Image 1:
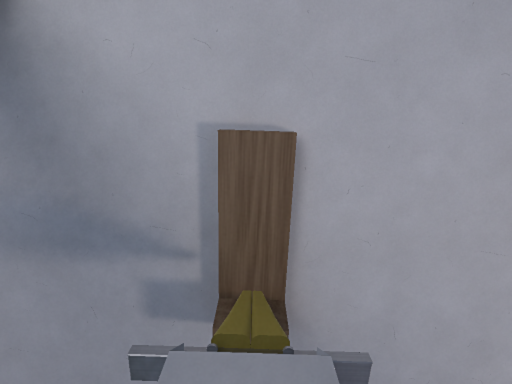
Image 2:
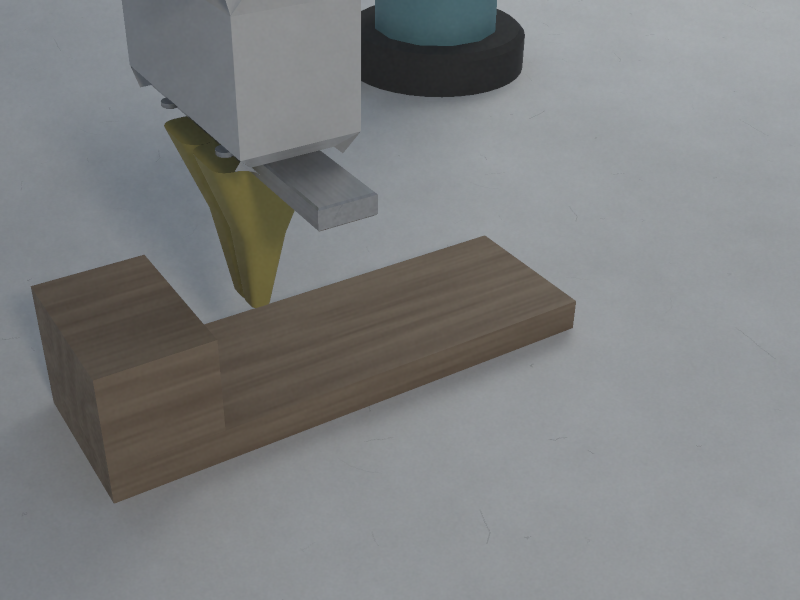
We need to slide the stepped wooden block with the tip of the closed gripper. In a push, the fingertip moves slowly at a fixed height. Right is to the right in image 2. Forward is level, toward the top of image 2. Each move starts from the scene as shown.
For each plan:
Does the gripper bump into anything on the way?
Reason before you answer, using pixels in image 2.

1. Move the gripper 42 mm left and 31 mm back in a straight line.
Path of the gripper's tip: (252, 297) to (77, 359)
Height above the table: 33 mm to 33 mm
After 18 mm, a finger hits the stepped wooden block at (177, 293).
Answer: Yes

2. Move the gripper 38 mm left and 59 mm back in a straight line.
Path of the gripper's tip: (252, 297) to (64, 429)
Height above the table: 33 mm to 33 mm
After 21 mm, a finger hits the stepped wooden block at (186, 307).
Answer: Yes

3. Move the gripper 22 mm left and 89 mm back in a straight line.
Path of the gripper's tip: (252, 297) to (105, 519)
Height above the table: 33 mm to 33 mm
After 25 mm, a finger hits the stepped wooden block at (201, 322).
Answer: Yes
